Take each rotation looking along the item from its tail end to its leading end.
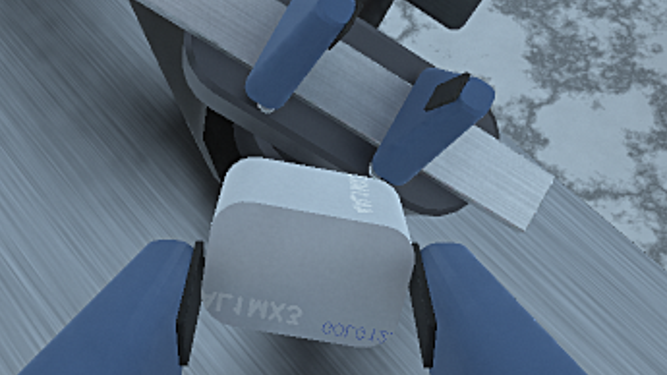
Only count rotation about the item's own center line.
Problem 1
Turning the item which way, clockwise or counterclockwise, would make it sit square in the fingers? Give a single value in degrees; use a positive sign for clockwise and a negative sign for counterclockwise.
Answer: -10.3
